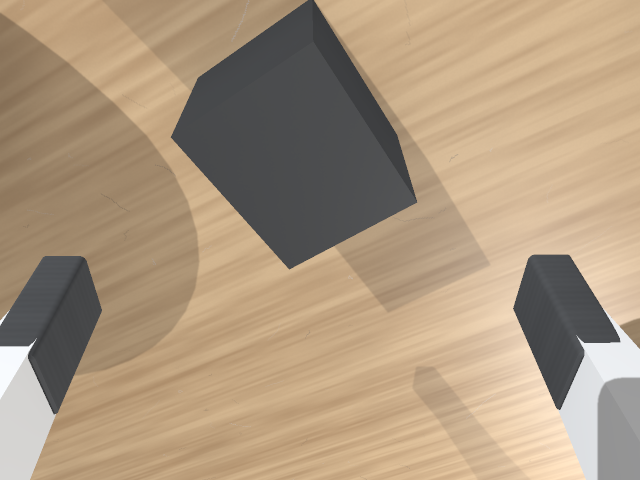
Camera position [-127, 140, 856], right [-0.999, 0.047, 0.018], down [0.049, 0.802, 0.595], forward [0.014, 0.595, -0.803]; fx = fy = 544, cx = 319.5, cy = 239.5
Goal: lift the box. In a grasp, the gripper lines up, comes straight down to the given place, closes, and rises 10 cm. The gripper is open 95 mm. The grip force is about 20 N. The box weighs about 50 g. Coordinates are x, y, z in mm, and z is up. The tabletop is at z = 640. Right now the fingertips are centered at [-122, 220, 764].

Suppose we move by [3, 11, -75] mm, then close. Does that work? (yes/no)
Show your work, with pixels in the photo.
Open fingertips: [163, 165] and [437, 165]
Their height above the table: 49 mm
Way in: clear.
The fingers overlap it by 6 mm from their tips.
Width at the pads: 65 mm
Once gripped, the pads press on it about 20° from head-on.
Weight: about 50 g
Center of mass: [300, 135], 1 mm horizontally from the middle of where it's gripped
The pads can hold that.
Answer: yes

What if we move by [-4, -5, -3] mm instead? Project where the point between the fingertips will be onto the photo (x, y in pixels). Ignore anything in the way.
[323, 255]

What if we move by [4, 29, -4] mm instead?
[300, 358]

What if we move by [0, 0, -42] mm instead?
[308, 185]

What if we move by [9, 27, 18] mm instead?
[278, 430]
